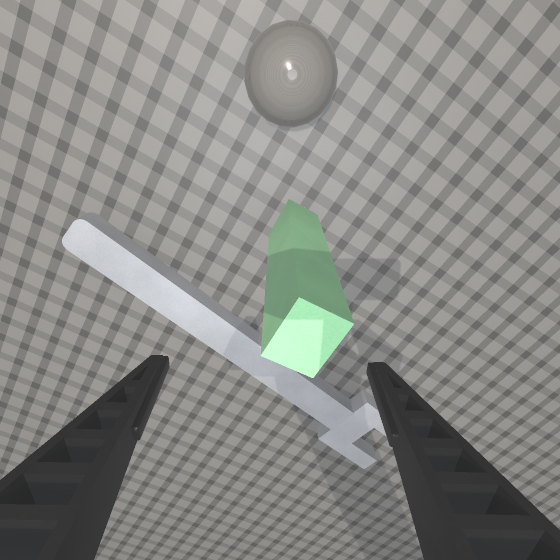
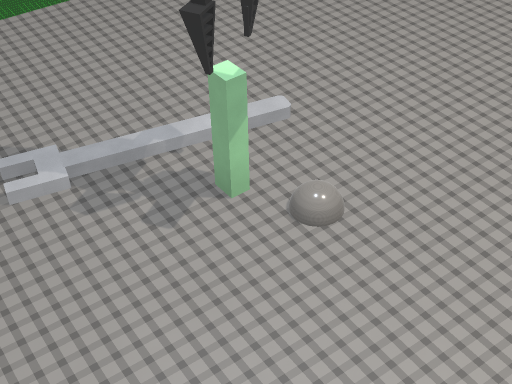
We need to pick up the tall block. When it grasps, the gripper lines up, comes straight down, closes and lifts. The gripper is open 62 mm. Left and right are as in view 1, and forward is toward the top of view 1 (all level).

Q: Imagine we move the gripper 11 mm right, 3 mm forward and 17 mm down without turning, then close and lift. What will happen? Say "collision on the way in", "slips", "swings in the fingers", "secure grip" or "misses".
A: secure grip
